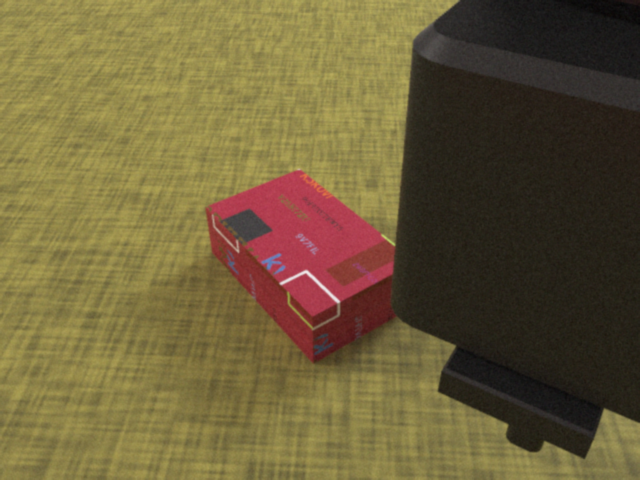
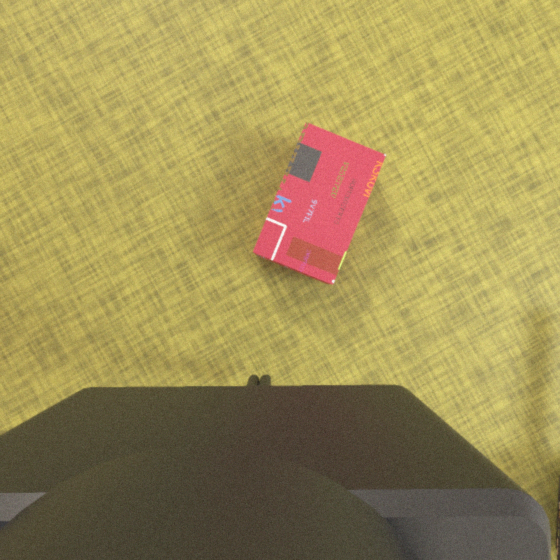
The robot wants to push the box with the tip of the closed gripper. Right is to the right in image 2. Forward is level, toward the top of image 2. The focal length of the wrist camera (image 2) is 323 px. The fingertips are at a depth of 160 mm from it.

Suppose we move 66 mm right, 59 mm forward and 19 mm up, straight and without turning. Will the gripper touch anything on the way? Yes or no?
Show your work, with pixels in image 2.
Path of the gripper's tip: [259, 383] to [408, 263]
Height above the table: 11 mm to 30 mm
Nothing is in the way.
Answer: No
